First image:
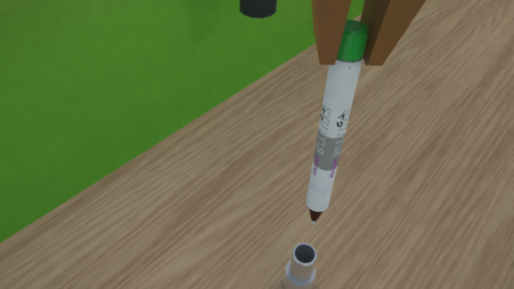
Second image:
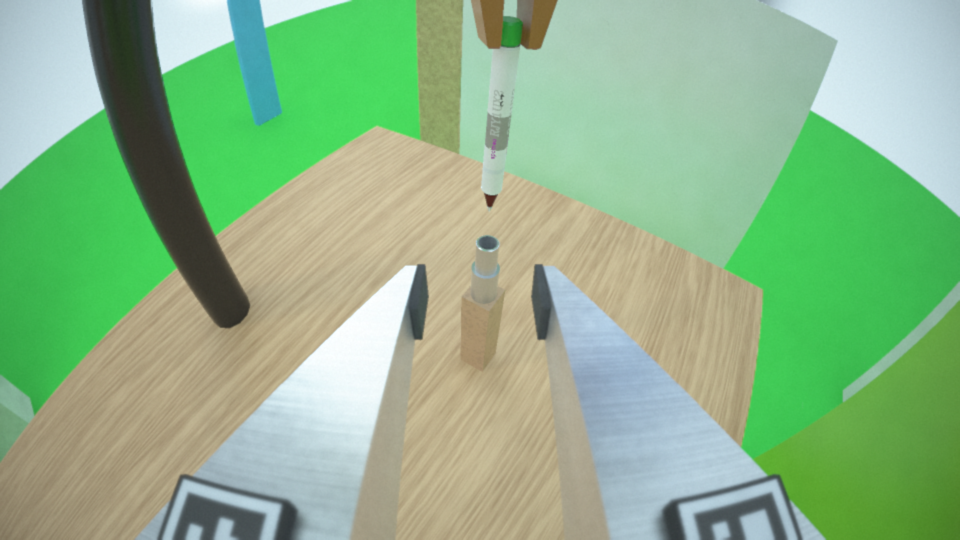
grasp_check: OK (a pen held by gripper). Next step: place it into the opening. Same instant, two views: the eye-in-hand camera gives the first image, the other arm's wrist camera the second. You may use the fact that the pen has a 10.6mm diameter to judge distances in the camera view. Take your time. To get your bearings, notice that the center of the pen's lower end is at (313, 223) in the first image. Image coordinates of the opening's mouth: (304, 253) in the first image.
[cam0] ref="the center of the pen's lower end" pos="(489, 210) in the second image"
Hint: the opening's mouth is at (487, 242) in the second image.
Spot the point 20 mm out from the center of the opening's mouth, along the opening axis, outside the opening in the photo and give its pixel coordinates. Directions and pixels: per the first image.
(309, 234)

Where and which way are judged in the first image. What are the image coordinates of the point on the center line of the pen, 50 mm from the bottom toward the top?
(327, 150)

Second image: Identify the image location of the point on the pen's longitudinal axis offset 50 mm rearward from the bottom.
(497, 132)

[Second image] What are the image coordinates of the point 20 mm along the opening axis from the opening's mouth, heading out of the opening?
(490, 216)

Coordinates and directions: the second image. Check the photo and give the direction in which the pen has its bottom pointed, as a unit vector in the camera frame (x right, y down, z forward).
[-0.06, 0.60, 0.80]

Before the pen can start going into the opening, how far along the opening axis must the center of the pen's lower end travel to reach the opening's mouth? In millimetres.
27 mm

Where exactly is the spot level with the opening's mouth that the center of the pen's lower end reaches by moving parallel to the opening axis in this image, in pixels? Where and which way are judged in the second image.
(486, 245)

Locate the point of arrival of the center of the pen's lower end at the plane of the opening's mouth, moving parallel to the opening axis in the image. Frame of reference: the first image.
(306, 249)

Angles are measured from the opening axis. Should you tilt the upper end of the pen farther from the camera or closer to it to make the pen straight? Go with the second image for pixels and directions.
farther

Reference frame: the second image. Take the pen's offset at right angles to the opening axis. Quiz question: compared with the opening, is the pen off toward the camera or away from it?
Toward it

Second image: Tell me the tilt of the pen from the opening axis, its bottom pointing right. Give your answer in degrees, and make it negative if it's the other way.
-1

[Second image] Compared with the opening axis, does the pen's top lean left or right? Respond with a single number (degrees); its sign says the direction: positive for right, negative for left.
1
